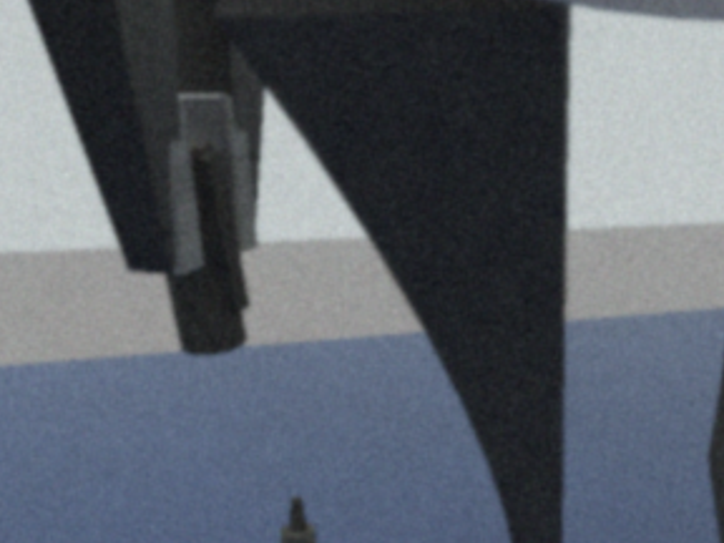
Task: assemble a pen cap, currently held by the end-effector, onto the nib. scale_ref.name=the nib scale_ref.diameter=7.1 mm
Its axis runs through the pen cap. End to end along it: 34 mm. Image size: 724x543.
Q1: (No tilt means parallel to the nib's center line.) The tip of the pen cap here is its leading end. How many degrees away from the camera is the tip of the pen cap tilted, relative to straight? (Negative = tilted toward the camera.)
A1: 5°
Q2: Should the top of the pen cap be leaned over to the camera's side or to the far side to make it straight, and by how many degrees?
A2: To the far side, 5 degrees.
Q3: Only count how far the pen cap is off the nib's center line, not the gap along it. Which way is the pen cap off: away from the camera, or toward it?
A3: away
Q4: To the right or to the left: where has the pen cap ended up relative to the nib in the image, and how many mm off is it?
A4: To the left, 13 mm
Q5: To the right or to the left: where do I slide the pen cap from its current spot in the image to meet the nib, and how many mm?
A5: To the right, 13 mm
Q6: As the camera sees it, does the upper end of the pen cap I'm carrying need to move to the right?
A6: Yes
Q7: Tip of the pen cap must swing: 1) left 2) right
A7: 1
